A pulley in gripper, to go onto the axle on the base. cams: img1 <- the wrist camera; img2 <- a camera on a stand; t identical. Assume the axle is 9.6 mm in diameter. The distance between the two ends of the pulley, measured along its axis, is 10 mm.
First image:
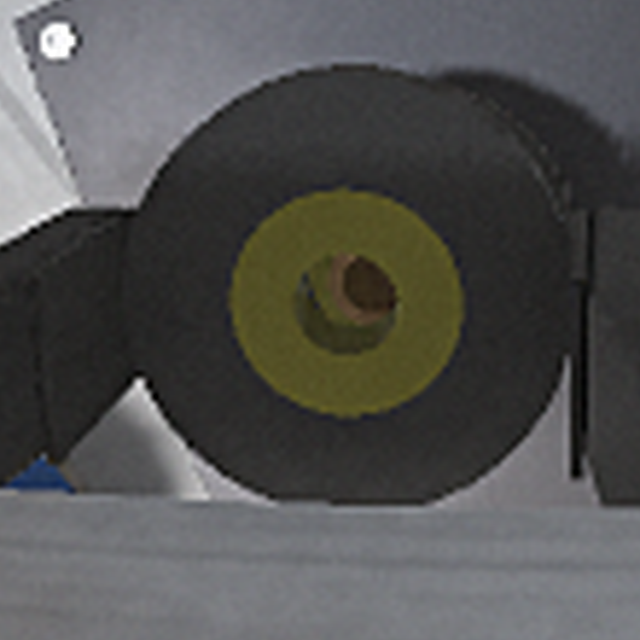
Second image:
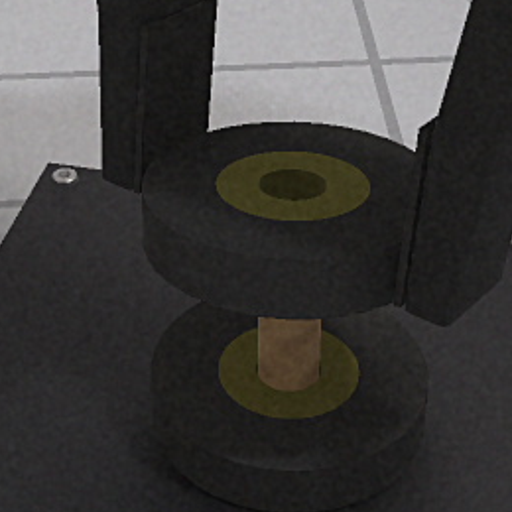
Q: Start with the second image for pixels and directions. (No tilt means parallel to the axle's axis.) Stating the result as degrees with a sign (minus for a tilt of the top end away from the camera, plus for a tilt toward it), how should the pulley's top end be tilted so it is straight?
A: +8°
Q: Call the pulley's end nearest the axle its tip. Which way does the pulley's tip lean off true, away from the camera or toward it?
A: Toward
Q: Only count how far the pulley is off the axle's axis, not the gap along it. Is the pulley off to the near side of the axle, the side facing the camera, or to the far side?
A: near
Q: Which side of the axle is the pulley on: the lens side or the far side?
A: the lens side
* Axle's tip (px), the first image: (370, 283)
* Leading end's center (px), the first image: (354, 278)
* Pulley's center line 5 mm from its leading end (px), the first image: (350, 291)
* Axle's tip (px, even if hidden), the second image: (290, 268)
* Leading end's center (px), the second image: (290, 243)
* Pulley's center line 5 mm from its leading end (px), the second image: (291, 213)
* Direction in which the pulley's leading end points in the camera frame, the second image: [0.02, 0.89, 0.45]
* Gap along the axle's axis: 5.7 mm
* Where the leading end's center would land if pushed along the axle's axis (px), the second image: (290, 274)
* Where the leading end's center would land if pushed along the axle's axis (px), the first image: (363, 271)
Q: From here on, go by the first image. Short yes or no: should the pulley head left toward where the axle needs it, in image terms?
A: No
